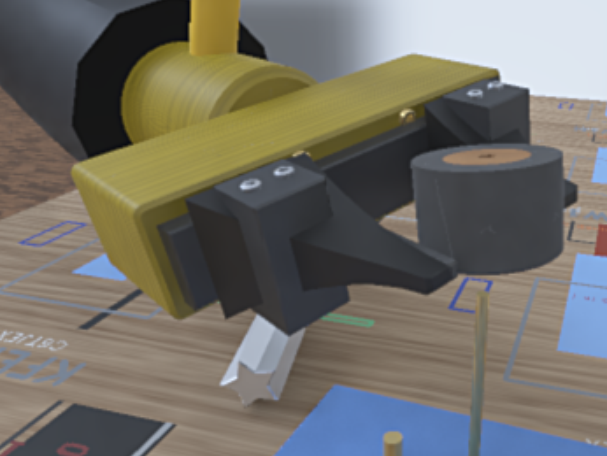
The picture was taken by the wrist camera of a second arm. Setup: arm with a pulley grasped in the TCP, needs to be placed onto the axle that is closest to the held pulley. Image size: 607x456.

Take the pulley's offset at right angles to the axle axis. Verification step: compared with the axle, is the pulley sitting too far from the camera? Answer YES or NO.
NO
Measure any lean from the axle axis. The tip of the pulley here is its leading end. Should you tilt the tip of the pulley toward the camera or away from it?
away
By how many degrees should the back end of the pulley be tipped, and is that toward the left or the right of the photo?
6°, toward the right.
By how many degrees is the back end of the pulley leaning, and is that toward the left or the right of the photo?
6°, toward the left.
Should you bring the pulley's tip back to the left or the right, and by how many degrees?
The left, 6°
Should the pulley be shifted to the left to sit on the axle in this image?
Yes
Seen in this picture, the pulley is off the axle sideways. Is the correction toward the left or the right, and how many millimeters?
Toward the left, 1 mm
